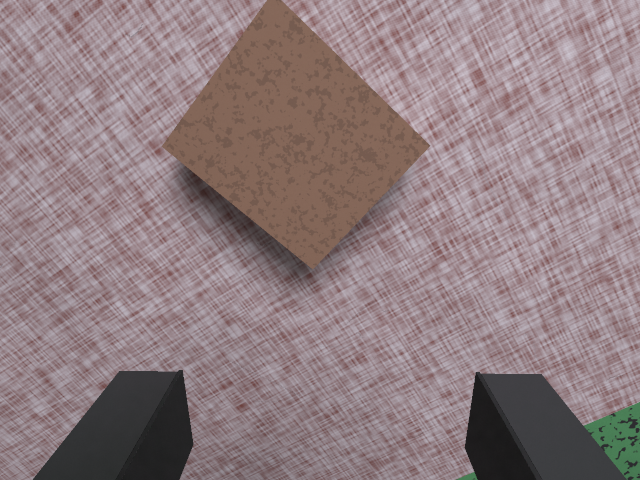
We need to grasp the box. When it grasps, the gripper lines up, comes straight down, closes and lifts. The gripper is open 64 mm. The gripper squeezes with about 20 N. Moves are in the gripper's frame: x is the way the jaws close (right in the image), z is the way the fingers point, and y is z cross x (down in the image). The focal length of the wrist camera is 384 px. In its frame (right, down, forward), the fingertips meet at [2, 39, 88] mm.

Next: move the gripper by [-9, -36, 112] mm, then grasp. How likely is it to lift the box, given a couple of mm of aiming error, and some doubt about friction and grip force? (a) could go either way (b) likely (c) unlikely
c

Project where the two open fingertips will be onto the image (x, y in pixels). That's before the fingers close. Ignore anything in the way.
[241, 174] and [376, 174]

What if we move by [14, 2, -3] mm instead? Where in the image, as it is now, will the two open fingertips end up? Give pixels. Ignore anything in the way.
[245, 425] and [535, 428]
